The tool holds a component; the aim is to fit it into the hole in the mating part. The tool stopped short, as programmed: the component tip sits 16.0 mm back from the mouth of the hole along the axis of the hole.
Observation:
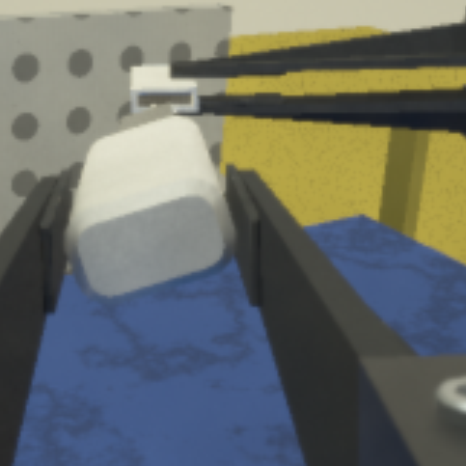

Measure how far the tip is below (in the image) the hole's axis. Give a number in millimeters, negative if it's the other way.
+0.1

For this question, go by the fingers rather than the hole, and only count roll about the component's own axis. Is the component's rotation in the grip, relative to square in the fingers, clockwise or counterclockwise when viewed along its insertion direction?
Counterclockwise

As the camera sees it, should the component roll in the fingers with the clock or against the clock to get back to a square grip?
with the clock

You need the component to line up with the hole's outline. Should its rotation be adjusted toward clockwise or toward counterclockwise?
It should be adjusted toward clockwise.

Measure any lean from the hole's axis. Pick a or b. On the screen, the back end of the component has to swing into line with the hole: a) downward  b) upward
a

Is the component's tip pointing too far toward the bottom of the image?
Yes

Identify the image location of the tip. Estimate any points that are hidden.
[146, 111]

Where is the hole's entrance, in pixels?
[164, 100]

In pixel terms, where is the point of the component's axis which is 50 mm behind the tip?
[147, 143]

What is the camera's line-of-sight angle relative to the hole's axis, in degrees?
11°

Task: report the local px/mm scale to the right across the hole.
3.5

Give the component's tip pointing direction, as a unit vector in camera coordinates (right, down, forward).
[-0.02, -0.19, 0.98]

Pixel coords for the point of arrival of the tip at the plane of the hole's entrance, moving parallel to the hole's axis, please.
[146, 100]

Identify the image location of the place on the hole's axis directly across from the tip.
[165, 111]

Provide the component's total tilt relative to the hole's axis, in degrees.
3°
